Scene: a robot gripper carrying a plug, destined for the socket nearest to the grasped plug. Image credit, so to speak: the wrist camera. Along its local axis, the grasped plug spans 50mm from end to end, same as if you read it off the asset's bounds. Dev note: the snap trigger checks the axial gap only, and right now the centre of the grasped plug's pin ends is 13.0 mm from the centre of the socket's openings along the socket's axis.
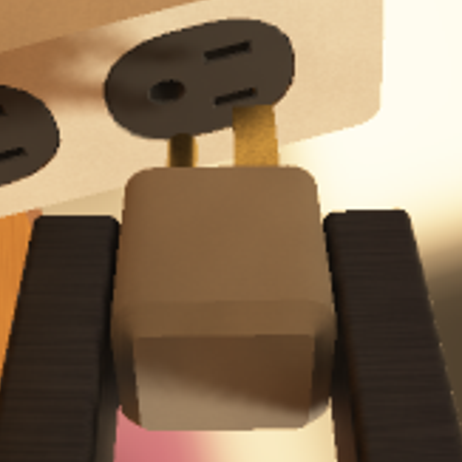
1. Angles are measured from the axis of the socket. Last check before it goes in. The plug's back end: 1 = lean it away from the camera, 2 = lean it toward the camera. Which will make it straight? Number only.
1
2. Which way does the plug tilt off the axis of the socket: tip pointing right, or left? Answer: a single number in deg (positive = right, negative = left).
8
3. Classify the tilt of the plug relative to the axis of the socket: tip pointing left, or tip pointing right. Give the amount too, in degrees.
Right, 8°
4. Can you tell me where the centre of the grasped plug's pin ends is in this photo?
(220, 143)
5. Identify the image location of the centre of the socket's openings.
(201, 83)
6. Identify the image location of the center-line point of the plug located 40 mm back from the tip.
(223, 326)
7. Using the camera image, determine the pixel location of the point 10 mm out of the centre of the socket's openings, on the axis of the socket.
(214, 132)
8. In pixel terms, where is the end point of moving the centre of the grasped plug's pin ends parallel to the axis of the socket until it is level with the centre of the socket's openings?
(202, 79)
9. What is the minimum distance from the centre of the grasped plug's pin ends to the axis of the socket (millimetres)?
1 mm
